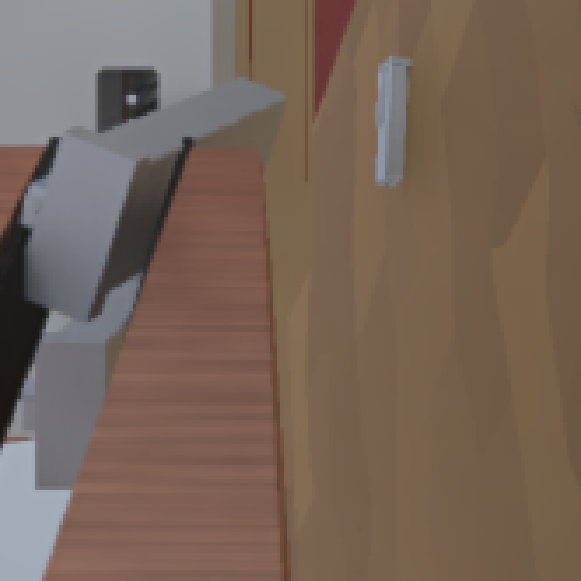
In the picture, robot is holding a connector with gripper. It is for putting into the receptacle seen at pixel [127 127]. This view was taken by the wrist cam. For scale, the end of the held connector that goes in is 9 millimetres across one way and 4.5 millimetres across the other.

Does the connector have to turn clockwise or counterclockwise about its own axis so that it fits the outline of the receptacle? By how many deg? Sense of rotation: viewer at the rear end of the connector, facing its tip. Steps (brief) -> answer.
Across its tip, its midline runs from (221, 128) to (273, 149)
Matched to the receptacle, that would run from (219, 137) to (274, 140)
So it's rolled about 18° clockwise
Answer: 18 deg counterclockwise
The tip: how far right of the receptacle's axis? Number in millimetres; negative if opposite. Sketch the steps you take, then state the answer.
Tip at (247, 139), receptacle at (127, 127)
Gap along the axis ≈ 4.7 mm
Pushed straight in, it lands at (256, 127)
Its miss has a component of 128.8 px right
Scale that way ≈ 12.37 px/mm
Offset = 128.8 / 12.37 = 10.4 mm
Answer: 10.4
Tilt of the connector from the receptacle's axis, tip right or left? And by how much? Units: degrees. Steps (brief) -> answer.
Tip at (247, 139)
20 mm back along its center line: (135, 196)
If it were straight, that would be at (195, 200)
The difference has a component of 62.1 px left
At about 15.38 px/mm, that's 62.1 / 15.38 = 4.0 mm
Its rear end leans asin(4.0 / 20) = 12° that way, so its tip points right
Answer: 12 deg right
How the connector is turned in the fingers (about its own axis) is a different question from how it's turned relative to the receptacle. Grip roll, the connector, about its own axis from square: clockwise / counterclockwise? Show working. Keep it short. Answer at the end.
Across its tip, its midline runs from (221, 128) to (273, 149)
Square in the fingers, that would run from (219, 137) to (274, 140)
So it's rolled about 19° clockwise
Answer: clockwise
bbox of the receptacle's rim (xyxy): [96, 68, 159, 186]
